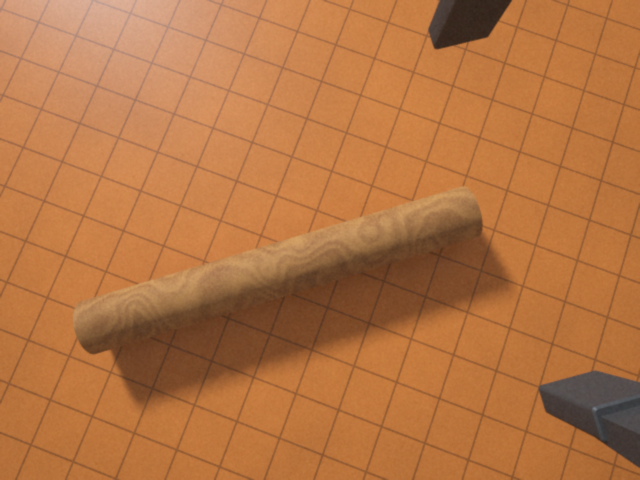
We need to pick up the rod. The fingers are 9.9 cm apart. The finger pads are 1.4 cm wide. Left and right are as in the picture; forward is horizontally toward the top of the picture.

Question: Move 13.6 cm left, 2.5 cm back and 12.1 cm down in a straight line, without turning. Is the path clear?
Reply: Yes.
